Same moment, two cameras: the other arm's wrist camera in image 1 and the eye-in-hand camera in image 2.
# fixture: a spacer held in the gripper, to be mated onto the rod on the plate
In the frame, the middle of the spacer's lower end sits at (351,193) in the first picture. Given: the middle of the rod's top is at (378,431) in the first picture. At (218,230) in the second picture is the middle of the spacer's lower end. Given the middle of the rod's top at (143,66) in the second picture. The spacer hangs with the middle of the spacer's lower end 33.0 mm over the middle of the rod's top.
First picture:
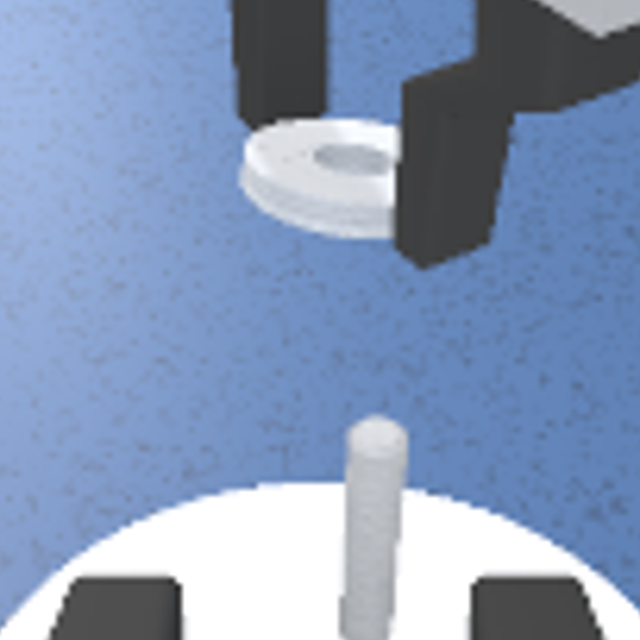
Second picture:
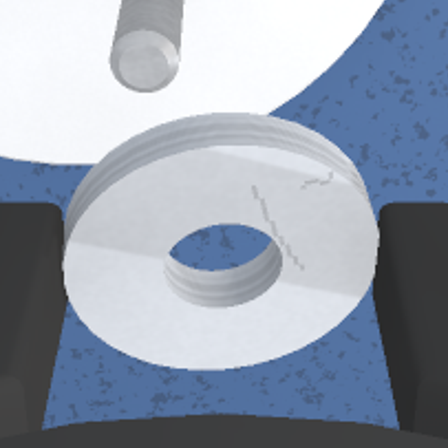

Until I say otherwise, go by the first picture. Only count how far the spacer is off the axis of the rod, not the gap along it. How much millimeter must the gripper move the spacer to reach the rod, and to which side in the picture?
5 mm to the right
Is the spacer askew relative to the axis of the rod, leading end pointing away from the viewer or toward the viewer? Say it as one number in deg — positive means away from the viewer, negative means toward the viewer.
-11
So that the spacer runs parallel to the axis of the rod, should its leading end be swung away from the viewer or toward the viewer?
away
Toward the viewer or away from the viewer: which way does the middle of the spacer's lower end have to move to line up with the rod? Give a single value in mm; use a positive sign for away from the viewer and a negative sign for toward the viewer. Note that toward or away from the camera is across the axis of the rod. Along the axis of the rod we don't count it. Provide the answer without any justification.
-7
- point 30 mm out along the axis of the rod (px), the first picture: (390,247)
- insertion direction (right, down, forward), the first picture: [-0.03, 0.75, 0.67]
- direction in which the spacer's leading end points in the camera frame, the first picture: [-0.11, 0.85, 0.52]
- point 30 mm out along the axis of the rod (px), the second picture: (123,211)
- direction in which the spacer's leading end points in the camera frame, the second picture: [-0.10, -0.60, 0.79]
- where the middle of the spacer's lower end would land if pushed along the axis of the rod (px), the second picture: (218,66)
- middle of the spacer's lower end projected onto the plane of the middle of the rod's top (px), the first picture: (342,395)
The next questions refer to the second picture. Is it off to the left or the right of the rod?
right
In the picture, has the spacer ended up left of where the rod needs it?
No
